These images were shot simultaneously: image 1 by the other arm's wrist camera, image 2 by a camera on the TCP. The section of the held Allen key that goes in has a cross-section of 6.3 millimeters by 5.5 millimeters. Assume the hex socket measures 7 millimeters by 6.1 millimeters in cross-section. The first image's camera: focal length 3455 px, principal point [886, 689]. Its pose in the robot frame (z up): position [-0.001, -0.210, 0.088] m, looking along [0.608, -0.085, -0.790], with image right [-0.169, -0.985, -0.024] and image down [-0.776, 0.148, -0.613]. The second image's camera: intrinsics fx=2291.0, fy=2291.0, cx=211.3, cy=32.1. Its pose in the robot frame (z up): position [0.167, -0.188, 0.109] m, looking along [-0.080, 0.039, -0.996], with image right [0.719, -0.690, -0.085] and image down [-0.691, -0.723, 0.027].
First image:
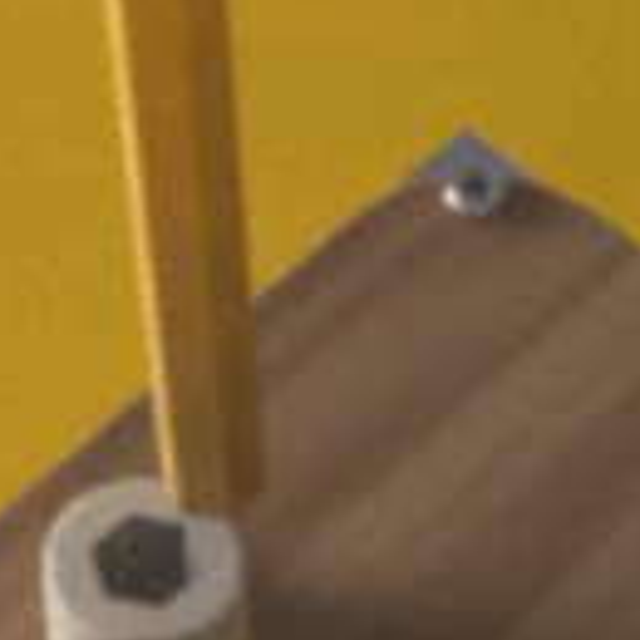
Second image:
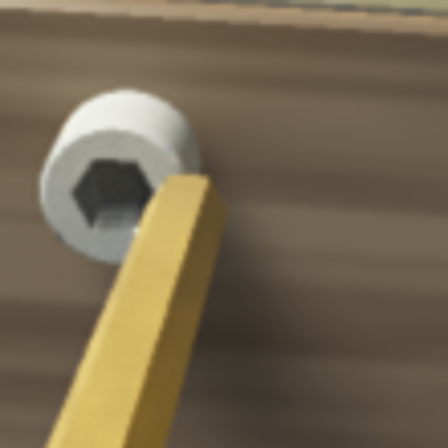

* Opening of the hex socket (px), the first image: [145, 560]
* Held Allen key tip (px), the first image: [216, 485]
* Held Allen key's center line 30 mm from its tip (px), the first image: [181, 145]
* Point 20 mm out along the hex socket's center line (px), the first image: [139, 373]
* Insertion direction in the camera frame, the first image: [-0.17, 0.48, 0.86]
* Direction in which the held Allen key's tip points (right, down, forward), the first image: [-0.10, 0.55, 0.83]
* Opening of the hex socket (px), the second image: [114, 196]
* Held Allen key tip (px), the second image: [187, 208]
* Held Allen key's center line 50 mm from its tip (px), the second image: [113, 425]
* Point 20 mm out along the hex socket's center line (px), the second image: [75, 291]
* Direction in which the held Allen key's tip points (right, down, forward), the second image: [0.07, -0.17, 0.98]
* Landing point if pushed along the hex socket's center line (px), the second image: [190, 201]
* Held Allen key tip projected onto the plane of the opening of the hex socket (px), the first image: [215, 499]

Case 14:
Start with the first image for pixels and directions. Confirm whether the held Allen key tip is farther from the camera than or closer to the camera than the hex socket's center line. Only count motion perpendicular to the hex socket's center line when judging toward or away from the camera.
Farther

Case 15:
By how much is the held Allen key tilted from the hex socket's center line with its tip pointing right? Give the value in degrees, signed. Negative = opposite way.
3

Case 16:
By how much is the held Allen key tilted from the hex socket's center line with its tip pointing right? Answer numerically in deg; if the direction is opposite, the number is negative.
3

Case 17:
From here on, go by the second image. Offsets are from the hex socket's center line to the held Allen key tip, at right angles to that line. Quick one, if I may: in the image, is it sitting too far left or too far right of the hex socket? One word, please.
right

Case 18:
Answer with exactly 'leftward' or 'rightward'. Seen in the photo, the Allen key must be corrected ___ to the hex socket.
leftward
